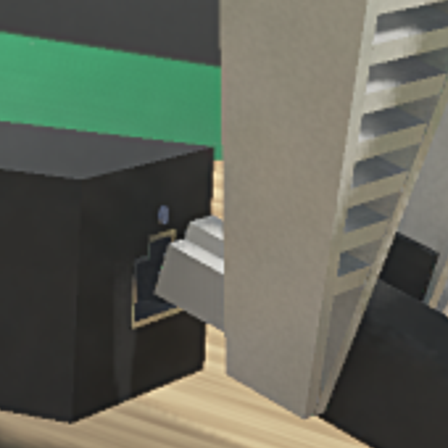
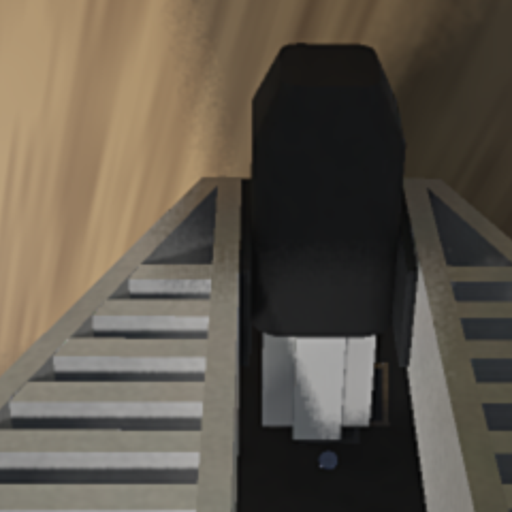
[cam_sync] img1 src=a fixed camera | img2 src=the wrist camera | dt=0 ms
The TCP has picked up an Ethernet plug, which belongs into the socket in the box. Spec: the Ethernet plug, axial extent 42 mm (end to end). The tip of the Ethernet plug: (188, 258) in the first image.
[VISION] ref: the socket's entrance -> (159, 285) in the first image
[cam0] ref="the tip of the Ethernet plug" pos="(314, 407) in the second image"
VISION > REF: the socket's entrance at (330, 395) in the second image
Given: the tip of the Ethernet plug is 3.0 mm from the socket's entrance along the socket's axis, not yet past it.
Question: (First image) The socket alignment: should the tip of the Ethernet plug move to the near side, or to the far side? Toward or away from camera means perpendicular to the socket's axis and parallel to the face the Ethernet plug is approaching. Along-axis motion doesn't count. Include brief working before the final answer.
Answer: The first image: leading end at (188, 258), socket at (159, 285)
The second image: leading end at (314, 407), socket at (330, 395)
Let g be the gap along the axis, d the offset away from the first image's camera, and s the offset downward in the first image
s ≈ -3.6 mm
In the first image it looks 2.9 mm out along the axis: 0.89 g + 0.45 d = 2.9
In the second image it looks -1.9 mm across the axis (right is positive): -0.93 d + 0.36 s = -1.9
Solving: g = 2.9 mm, d = 0.6 mm
So: near side
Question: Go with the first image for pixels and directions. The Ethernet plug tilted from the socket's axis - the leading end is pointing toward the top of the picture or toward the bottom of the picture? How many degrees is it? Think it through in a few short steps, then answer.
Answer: Leading end at (188, 258)
30 mm back along its center line: (395, 373)
If it were straight, that would be at (423, 293)
The difference has a component of 83.7 px toward the bottom of the picture
At about 8.85 px/mm, that's 83.7 / 8.85 = 9.5 mm
Its rear end leans asin(9.5 / 30) = 18° that way, so its leading end points toward the top of the picture
So: up, 18 degrees
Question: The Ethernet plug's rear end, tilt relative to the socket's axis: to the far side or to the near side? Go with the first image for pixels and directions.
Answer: near side
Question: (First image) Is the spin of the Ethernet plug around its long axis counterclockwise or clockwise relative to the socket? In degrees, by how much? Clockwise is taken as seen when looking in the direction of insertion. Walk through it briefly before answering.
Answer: Across its leading end, its midline runs from (178, 291) to (197, 225)
Matched to the socket, that would run from (176, 291) to (199, 225)
So it's rolled about 4° counterclockwise
So: counterclockwise, 4 degrees
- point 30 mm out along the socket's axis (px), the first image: (392, 321)
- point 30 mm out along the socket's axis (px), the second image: (305, 227)
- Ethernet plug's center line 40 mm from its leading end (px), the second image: (328, 80)
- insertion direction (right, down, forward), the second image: [0.10, 0.62, 0.77]
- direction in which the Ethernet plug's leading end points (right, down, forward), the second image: [-0.03, 0.83, 0.56]
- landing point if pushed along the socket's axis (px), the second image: (317, 421)
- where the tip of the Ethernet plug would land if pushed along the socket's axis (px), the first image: (165, 255)
